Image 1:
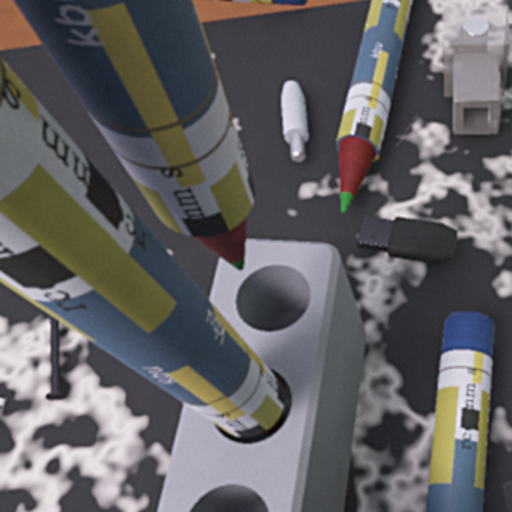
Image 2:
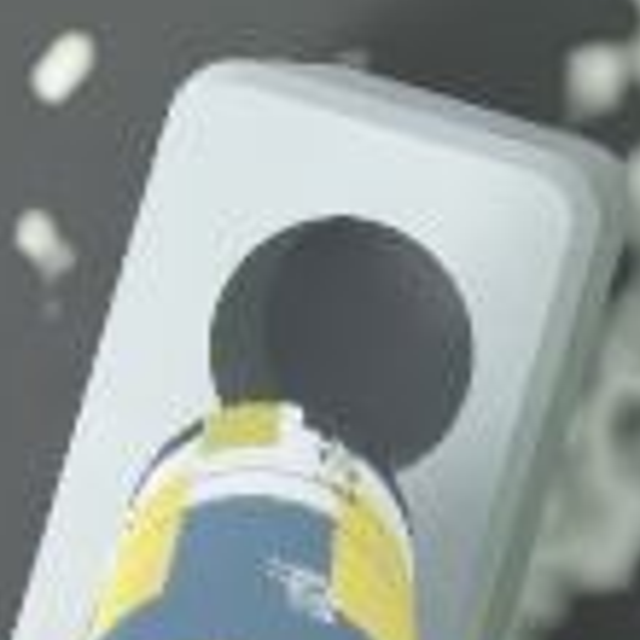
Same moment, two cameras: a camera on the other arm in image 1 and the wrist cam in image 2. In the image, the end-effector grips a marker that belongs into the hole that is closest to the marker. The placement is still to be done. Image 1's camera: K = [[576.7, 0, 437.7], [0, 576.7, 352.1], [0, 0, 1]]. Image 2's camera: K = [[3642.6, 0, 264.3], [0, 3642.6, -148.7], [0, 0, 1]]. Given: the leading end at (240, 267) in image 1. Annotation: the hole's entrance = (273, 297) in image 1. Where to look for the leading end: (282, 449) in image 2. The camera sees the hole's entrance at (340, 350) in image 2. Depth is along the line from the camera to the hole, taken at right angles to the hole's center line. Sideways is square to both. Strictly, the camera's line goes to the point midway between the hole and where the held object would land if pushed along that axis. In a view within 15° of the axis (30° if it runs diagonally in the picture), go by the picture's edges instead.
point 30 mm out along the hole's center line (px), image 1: (233, 233)
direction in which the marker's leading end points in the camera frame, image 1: [-0.11, 0.30, 0.95]
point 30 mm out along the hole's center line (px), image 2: (282, 383)
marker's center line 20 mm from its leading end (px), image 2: (272, 513)
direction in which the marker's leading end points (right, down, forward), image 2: [0.03, -0.03, 1.00]
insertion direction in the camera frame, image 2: [0.15, 0.06, 0.99]
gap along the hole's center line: 24.3 mm
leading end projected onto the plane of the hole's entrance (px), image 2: (329, 417)
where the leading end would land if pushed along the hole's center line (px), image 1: (272, 314)
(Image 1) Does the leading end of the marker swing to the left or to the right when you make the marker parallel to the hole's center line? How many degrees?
4 degrees right
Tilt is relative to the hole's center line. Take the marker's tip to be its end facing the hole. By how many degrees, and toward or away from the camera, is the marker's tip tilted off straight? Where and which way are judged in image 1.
8 degrees, away from the camera.
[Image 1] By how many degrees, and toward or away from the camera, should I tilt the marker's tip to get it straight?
8 degrees, toward the camera.
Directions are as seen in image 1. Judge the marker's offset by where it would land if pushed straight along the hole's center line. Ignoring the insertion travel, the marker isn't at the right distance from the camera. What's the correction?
Move it farther from the camera.
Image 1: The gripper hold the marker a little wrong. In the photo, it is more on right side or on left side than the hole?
Left side
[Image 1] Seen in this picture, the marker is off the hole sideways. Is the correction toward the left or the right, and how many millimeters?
Toward the right, 2.6 mm
